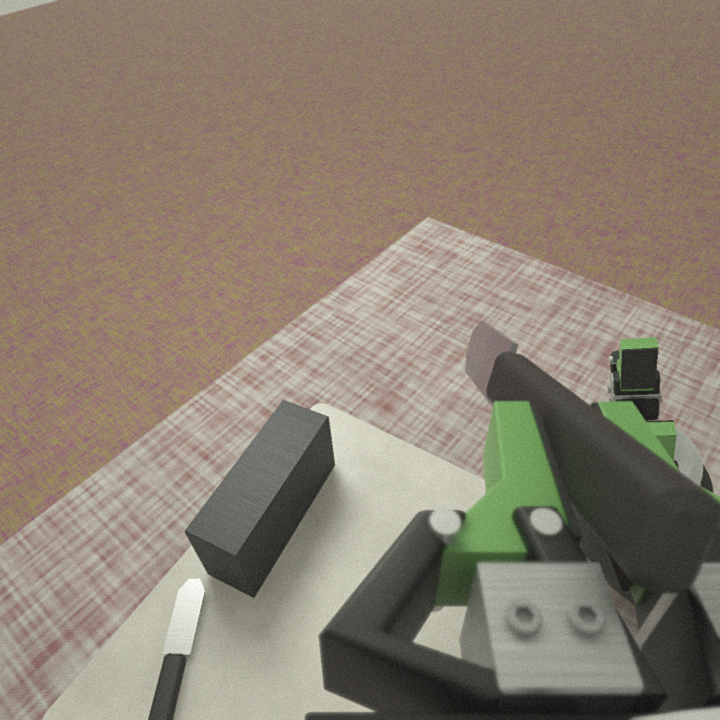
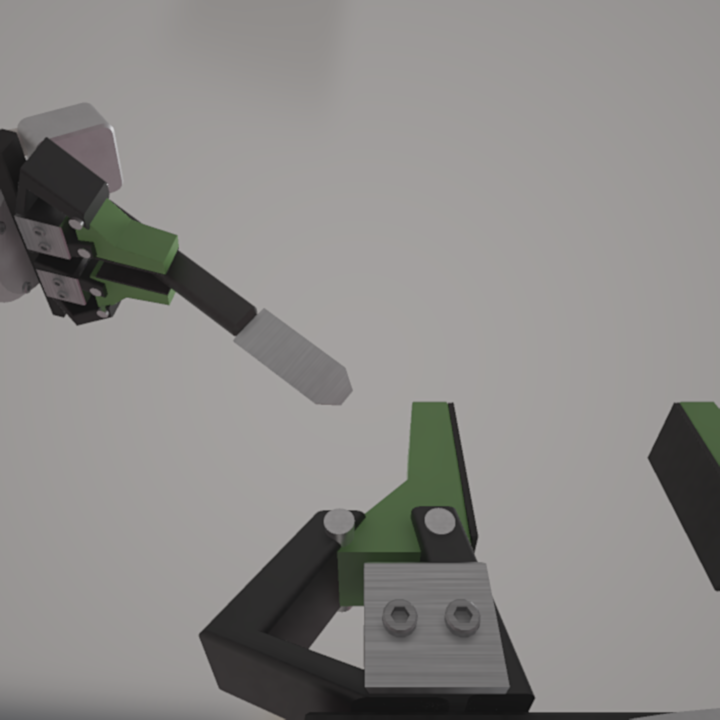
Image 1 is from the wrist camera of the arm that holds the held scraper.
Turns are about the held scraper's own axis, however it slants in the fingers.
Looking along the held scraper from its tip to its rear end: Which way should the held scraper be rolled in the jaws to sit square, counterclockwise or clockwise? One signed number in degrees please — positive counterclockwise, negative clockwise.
-14.1
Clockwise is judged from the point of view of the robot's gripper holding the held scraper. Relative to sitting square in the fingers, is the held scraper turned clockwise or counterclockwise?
Clockwise
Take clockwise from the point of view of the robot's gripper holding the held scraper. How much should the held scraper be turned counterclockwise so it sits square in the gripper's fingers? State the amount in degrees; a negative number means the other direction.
14.1
